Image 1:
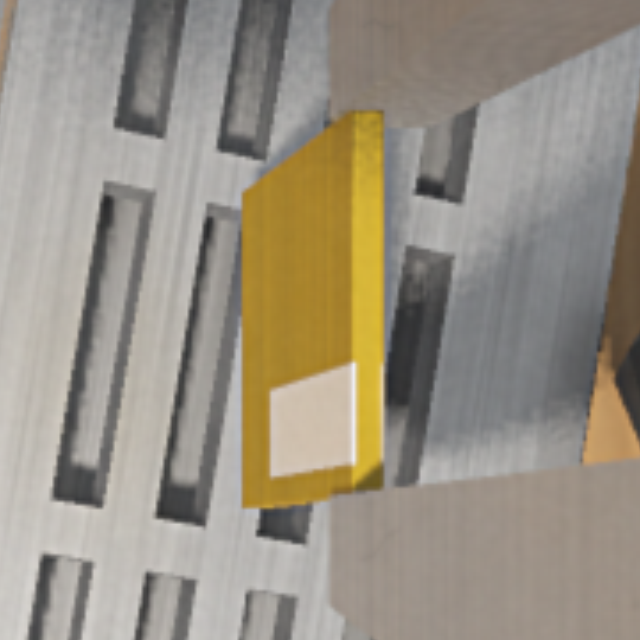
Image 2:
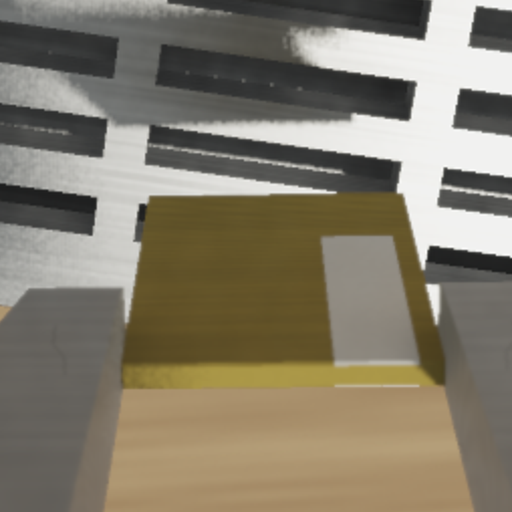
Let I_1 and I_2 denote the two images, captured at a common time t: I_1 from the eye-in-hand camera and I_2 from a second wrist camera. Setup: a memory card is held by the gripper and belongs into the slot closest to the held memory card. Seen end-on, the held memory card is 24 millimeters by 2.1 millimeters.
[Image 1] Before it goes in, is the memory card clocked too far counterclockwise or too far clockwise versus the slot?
counterclockwise

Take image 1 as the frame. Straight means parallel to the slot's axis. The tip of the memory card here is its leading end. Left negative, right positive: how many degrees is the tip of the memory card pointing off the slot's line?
2°

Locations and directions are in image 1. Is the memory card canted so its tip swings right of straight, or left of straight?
Right

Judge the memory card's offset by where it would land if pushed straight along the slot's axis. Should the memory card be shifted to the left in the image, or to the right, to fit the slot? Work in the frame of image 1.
It should be shifted to the left.

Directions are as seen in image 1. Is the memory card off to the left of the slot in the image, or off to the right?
It's off to the right.
